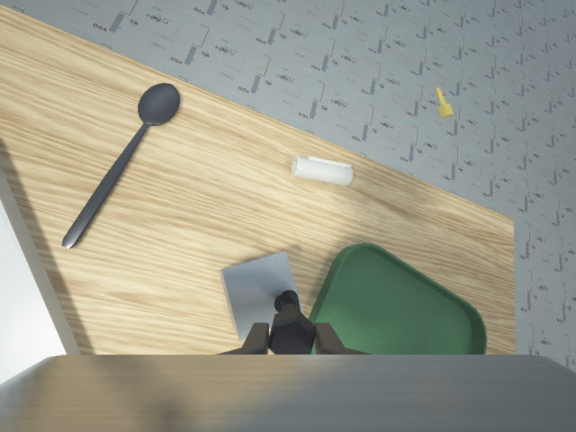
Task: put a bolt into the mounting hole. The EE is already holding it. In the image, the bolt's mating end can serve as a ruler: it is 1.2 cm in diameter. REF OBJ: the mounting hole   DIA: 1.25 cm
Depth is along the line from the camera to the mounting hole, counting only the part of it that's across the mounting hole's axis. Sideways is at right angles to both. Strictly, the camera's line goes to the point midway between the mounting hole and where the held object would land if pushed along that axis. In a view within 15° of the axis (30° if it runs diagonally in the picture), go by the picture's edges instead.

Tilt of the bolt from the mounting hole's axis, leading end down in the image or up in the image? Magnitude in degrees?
17° up
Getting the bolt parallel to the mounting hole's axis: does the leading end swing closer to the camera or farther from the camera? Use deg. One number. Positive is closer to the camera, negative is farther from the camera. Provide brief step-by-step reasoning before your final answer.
Leading end at (289, 298)
50 mm back along its center line: (291, 333)
If it were straight, that would be at (323, 309)
The difference has a component of 20.5 px closer to the camera
At about 2.02 px/mm, that's 20.5 / 2.02 = 10.1 mm
Its rear end leans asin(10.1 / 50) = 12° that way, so its leading end points farther from the camera
=> 12
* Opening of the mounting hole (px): (283, 303)
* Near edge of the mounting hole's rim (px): (274, 300)
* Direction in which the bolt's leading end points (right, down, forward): [0.00, 0.00, 1.00]
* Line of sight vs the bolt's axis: 18°
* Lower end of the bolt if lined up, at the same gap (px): (284, 304)
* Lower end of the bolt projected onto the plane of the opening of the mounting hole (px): (287, 297)
